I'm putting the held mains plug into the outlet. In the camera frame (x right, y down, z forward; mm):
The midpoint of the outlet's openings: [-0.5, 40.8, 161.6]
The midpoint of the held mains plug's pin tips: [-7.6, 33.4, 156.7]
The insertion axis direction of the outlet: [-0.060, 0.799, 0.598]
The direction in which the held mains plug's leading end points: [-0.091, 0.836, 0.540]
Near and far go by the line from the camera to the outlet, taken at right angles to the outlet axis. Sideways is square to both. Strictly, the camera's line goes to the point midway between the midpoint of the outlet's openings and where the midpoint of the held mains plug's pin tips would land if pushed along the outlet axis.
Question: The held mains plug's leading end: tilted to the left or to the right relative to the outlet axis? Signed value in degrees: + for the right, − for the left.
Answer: -2
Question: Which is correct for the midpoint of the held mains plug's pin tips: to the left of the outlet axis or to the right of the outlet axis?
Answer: Left
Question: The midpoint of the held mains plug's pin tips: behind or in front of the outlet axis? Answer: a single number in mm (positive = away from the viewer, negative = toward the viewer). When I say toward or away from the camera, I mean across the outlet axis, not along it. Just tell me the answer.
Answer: 0.3
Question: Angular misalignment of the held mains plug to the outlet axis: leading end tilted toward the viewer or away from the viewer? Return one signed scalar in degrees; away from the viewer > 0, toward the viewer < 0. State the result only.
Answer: -4
